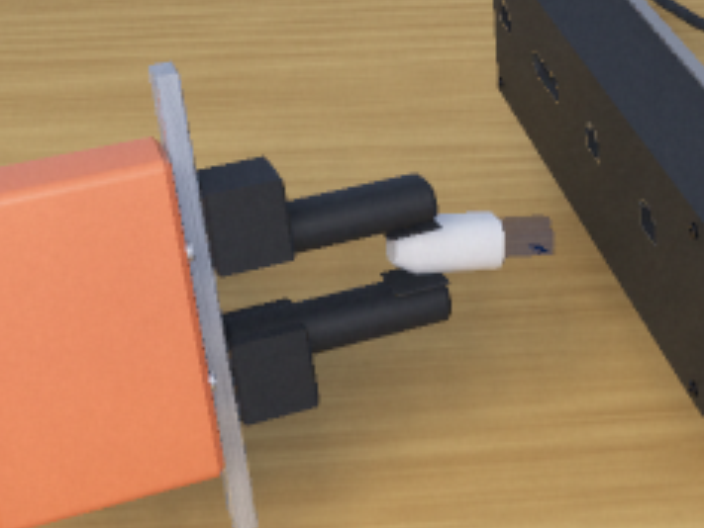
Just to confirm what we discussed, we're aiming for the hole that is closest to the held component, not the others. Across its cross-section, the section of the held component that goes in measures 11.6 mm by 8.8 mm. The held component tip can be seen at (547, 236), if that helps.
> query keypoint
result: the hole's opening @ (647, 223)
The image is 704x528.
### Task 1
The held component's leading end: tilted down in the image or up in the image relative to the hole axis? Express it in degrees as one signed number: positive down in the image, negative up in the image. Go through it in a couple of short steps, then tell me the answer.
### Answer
Leading end at (547, 236)
30 mm back along its center line: (441, 243)
If it were straight, that would be at (441, 259)
The difference has a component of 15.6 px up in the image
At about 3.73 px/mm, that's 15.6 / 3.73 = 4.2 mm
Its rear end leans asin(4.2 / 30) = 8° that way, so its leading end points down in the image
Answer: +8
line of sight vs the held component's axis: 71°
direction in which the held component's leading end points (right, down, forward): [0.92, 0.00, 0.38]
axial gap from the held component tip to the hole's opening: 28.1 mm
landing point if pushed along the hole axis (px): (642, 216)
